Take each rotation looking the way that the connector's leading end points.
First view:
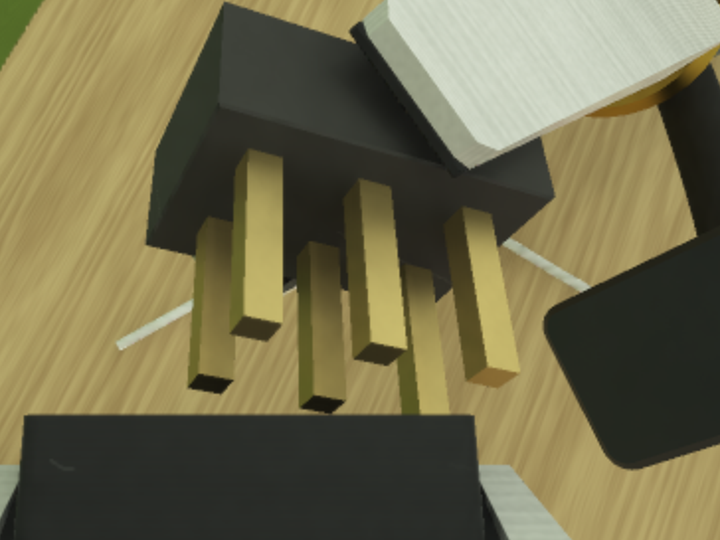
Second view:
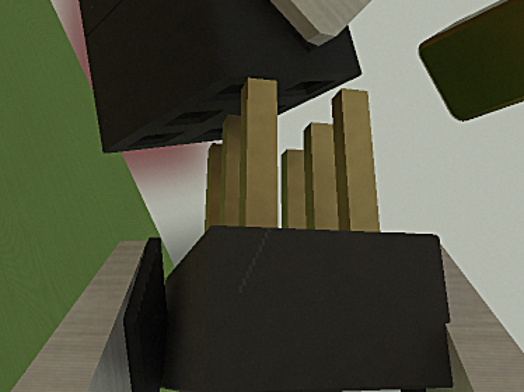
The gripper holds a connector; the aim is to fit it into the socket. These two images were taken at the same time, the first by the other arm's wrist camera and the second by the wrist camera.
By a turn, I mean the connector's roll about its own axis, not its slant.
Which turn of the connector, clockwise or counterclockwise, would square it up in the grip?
Counterclockwise
